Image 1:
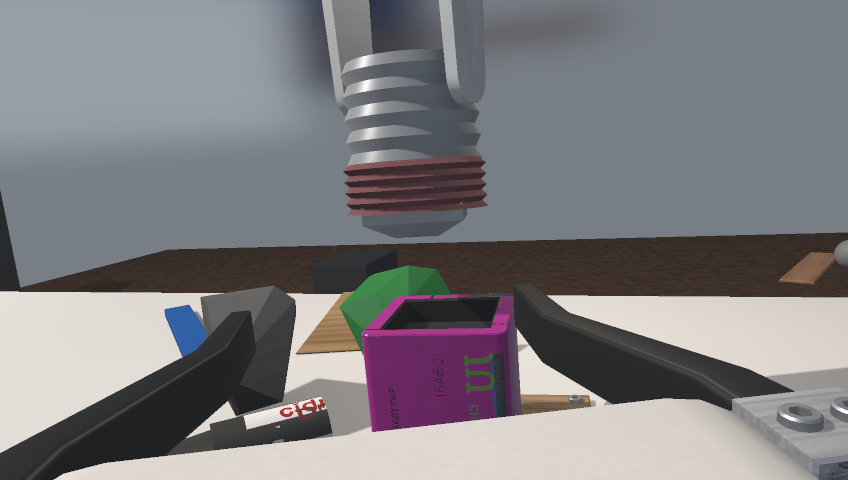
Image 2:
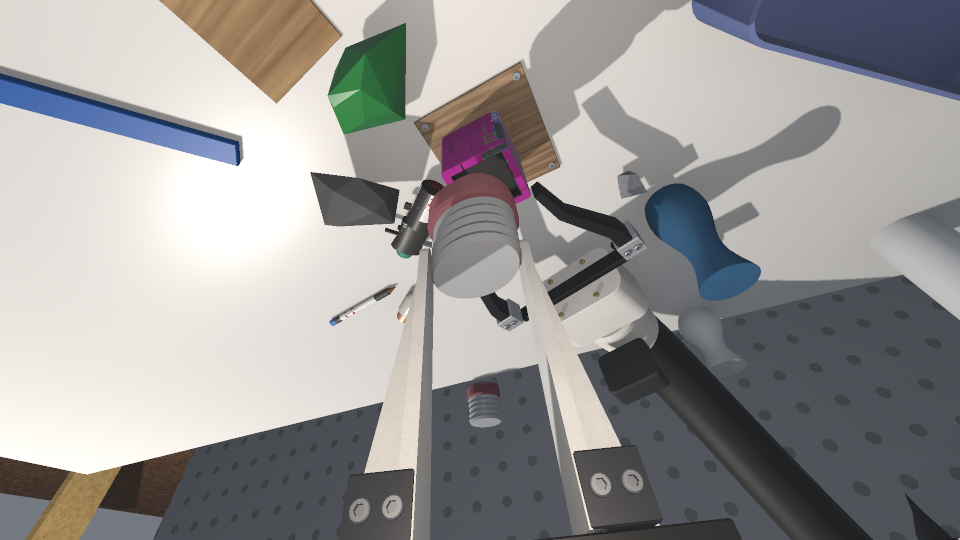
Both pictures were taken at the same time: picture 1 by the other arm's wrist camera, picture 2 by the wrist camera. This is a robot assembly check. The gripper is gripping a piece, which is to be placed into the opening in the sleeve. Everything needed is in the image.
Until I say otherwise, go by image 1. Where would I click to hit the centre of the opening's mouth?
(443, 312)
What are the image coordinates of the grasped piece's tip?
(419, 234)
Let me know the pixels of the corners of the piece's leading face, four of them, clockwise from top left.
(395, 238), (401, 234), (442, 231), (439, 235)
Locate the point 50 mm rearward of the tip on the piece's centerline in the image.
(409, 83)
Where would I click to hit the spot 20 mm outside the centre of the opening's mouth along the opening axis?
(438, 251)
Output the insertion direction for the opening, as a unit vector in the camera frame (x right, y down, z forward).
[0.08, 0.98, 0.16]
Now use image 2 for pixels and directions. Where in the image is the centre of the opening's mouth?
(487, 186)
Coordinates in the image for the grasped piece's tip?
(472, 203)
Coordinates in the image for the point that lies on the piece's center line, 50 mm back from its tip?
(475, 261)
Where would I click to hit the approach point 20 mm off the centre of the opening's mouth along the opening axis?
(490, 204)
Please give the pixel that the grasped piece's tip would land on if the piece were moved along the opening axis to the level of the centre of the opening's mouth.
(469, 180)
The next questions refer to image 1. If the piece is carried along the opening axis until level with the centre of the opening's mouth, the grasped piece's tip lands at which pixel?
(425, 304)
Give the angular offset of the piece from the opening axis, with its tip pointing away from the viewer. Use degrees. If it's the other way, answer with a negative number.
-3.5
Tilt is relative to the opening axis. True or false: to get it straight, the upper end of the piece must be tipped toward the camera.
True
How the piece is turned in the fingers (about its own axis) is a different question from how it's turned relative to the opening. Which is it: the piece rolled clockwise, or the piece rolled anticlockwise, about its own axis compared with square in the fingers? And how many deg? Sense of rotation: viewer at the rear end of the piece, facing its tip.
Anticlockwise, 29.6 degrees
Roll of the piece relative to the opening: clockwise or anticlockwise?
Anticlockwise
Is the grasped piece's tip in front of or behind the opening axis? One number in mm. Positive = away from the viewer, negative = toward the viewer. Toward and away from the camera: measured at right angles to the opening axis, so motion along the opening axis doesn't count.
10.6
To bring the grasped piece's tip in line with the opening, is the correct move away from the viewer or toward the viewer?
Toward
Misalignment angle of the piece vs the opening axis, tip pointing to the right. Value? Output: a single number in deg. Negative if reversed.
-0.8
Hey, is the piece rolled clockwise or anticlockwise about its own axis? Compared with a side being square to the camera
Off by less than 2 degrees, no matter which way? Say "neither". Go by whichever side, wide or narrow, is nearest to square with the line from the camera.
Clockwise
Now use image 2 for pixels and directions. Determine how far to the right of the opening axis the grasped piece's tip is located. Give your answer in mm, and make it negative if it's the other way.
-10.7
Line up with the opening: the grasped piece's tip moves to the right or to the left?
Right
